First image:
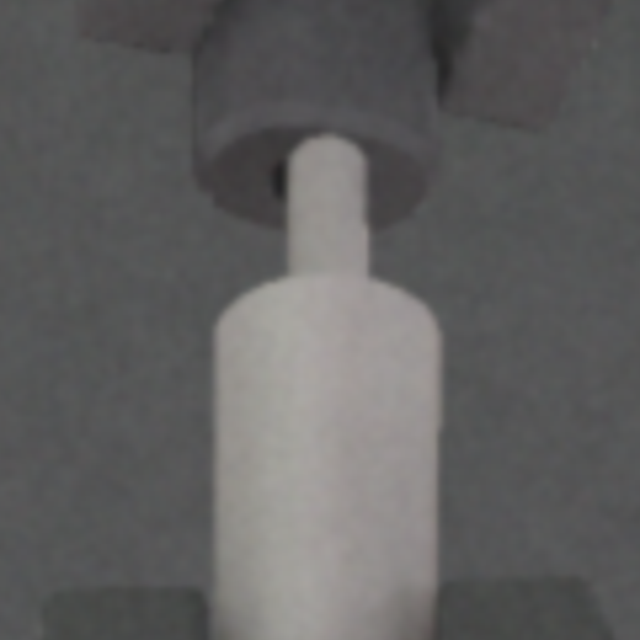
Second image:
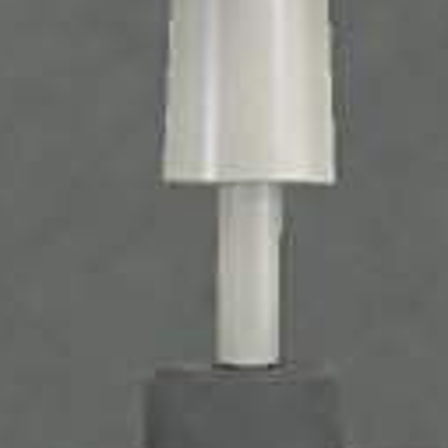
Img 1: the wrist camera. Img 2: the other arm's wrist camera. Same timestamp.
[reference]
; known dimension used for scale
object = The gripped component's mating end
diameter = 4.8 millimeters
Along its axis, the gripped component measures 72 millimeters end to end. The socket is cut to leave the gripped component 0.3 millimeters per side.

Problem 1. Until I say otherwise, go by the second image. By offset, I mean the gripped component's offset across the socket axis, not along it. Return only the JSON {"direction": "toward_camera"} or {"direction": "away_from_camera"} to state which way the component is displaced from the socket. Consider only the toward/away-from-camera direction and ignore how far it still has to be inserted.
{"direction": "toward_camera"}
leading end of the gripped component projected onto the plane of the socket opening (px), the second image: [247, 366]
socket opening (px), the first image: [309, 182]
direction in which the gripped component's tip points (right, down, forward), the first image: [0.05, -0.86, 0.52]
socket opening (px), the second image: [247, 364]
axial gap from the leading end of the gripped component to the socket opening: 0.3 mm
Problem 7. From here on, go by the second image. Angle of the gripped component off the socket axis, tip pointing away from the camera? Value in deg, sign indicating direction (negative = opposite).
2
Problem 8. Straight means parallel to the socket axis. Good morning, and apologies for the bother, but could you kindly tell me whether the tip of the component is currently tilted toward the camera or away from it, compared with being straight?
Away
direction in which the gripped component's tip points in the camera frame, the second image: [0.00, 0.99, 0.11]
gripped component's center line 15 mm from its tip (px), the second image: [249, 173]
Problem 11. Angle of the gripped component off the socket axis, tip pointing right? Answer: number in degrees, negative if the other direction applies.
-3
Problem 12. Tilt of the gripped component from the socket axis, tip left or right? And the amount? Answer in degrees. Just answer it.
3° left
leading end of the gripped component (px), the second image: [247, 362]
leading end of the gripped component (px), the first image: [327, 158]
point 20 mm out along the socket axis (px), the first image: [316, 452]
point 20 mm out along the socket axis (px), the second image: [238, 118]
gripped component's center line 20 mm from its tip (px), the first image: [327, 422]
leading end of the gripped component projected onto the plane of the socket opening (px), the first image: [327, 155]
